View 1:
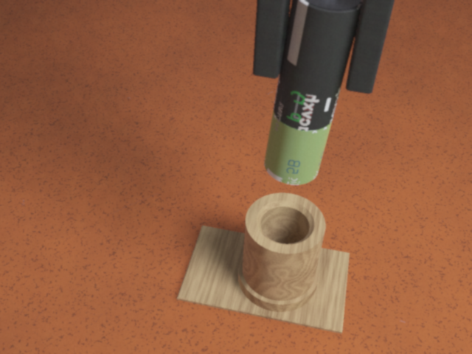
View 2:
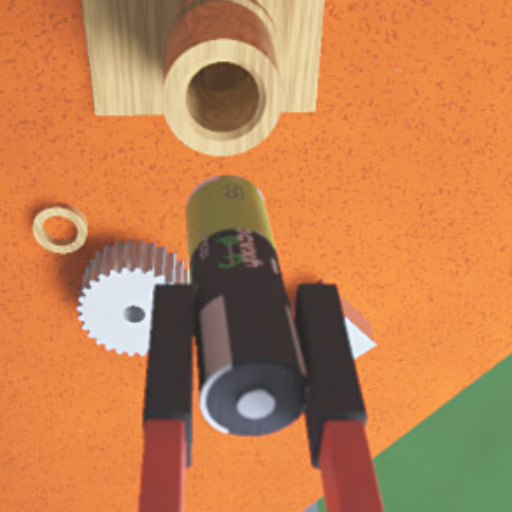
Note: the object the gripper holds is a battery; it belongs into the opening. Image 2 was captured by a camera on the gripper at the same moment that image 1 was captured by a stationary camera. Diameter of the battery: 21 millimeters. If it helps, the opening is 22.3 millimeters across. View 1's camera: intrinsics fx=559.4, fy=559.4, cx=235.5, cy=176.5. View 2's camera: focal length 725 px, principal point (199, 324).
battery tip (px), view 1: (291, 166)
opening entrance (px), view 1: (285, 221)
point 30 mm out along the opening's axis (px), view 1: (292, 174)
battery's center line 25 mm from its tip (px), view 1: (302, 114)
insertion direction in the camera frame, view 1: [-0.03, 0.71, 0.70]
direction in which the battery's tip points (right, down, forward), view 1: [-0.09, 0.71, 0.70]
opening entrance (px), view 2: (222, 100)
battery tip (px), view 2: (224, 209)
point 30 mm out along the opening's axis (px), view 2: (224, 146)
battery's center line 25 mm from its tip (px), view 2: (233, 264)
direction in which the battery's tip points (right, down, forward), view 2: [-0.06, -0.63, 0.77]
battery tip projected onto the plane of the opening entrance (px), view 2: (221, 134)
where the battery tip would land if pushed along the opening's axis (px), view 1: (281, 239)
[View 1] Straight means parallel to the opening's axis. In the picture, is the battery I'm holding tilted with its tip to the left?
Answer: Yes
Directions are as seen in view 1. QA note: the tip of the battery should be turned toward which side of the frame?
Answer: Right
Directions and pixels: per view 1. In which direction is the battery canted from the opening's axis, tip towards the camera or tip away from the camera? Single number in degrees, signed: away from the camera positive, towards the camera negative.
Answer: -1
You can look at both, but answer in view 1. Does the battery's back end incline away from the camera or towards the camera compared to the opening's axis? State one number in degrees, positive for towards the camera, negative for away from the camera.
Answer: -1
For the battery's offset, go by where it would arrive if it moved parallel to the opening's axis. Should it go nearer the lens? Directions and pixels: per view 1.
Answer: No
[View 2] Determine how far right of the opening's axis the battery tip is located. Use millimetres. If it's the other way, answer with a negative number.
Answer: -0.7
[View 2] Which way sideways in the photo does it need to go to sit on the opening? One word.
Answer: right
